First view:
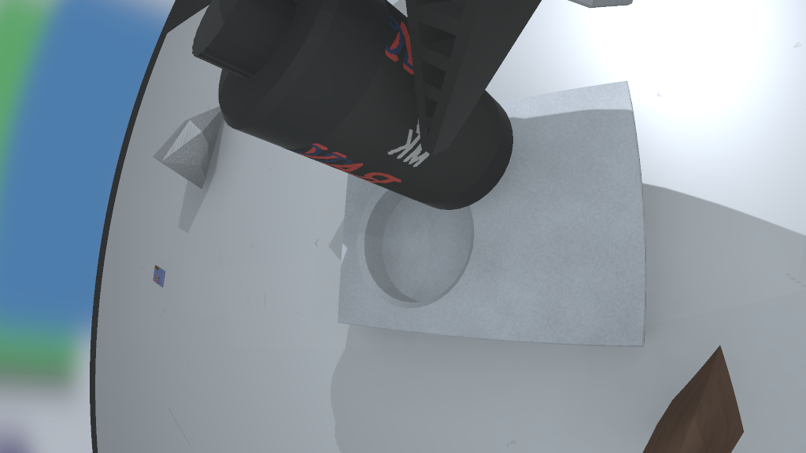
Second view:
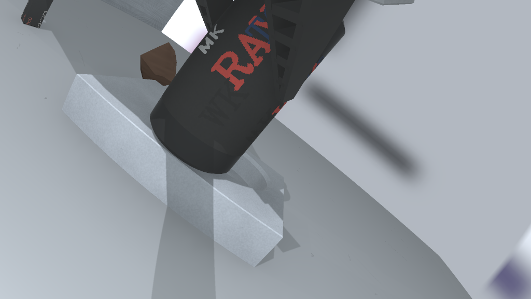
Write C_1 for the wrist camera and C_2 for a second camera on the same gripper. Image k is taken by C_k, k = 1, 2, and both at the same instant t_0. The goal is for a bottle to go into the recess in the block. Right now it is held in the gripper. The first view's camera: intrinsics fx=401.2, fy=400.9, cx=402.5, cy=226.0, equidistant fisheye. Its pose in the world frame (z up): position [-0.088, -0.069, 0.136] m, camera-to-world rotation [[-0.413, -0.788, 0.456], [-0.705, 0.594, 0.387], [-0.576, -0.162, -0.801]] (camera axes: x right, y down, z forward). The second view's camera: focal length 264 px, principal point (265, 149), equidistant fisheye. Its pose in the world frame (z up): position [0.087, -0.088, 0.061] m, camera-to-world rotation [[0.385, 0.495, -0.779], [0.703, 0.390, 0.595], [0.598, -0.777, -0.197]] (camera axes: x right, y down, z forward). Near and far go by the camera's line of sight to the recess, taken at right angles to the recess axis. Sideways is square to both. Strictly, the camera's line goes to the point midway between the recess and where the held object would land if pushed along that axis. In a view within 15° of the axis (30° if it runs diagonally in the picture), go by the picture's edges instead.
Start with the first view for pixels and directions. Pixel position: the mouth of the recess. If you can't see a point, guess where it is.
(409, 237)
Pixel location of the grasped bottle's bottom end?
(458, 150)
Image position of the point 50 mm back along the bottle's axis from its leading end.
(356, 85)
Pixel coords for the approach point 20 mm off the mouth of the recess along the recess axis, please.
(374, 228)
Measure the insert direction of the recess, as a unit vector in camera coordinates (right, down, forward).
[0.58, 0.16, 0.80]
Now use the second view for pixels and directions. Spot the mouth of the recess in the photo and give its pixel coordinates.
(234, 159)
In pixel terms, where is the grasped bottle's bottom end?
(189, 142)
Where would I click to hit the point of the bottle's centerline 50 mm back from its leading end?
(261, 49)
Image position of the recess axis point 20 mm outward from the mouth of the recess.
(256, 129)
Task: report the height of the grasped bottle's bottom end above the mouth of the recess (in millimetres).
2 mm
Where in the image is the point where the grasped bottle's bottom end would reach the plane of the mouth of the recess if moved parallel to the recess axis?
(186, 146)
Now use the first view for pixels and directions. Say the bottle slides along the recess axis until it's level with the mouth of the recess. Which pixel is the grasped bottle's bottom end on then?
(461, 152)
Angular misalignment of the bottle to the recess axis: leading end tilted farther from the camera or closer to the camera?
closer
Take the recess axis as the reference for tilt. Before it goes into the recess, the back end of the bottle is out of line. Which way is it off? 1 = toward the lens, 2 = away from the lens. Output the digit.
2
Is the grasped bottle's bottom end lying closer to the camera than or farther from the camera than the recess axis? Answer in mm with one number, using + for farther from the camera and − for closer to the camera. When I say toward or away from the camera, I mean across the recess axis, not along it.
-6
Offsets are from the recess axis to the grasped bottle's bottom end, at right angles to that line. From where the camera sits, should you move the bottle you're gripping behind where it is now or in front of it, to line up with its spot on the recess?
Behind
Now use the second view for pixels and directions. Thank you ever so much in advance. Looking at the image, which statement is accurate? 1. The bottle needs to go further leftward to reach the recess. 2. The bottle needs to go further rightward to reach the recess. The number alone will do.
2
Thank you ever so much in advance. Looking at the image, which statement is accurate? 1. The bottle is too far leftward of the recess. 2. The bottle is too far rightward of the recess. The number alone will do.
1
